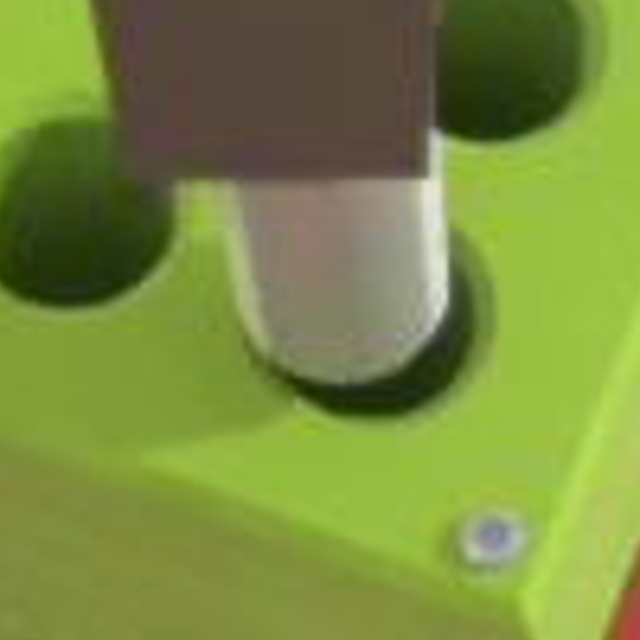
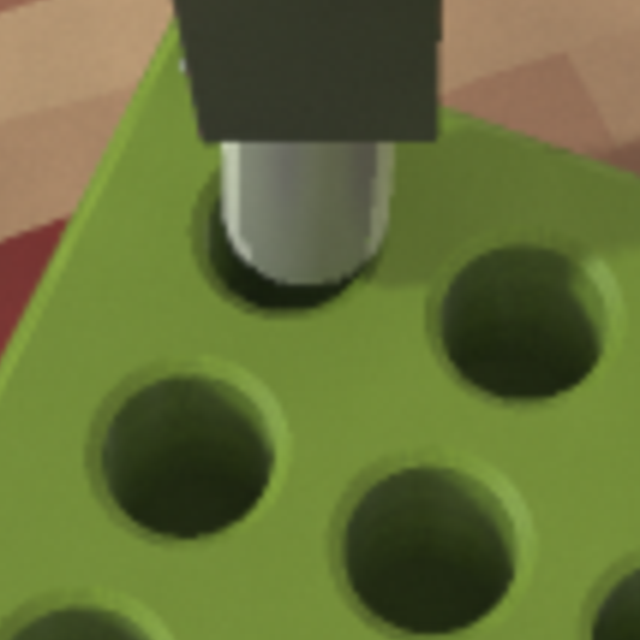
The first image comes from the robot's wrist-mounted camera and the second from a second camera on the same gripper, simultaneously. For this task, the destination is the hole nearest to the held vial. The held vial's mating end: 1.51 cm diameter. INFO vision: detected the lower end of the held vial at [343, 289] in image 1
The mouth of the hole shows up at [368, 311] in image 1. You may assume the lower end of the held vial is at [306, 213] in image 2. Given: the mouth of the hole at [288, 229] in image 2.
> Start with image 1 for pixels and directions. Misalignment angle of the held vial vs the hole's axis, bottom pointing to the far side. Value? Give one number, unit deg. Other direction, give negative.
-1

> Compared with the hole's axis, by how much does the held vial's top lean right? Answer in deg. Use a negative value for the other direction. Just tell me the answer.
-2

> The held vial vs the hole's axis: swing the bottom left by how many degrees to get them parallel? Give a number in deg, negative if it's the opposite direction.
+2

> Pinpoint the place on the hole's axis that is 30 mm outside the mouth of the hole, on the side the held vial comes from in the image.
[360, 129]

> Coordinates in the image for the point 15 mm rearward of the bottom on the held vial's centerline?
[329, 199]

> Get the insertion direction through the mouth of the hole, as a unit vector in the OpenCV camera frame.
[0.03, 0.44, 0.90]

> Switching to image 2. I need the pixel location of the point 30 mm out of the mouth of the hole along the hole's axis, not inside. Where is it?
[278, 88]

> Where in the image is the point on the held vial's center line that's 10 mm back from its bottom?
[307, 170]

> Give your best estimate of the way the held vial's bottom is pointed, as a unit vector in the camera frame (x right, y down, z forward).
[-0.03, 0.43, 0.90]

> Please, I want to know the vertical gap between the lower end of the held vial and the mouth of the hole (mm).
3.8 mm

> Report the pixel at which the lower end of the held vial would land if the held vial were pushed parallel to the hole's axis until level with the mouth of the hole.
[307, 230]

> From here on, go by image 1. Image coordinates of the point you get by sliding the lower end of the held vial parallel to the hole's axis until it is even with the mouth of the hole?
[344, 310]
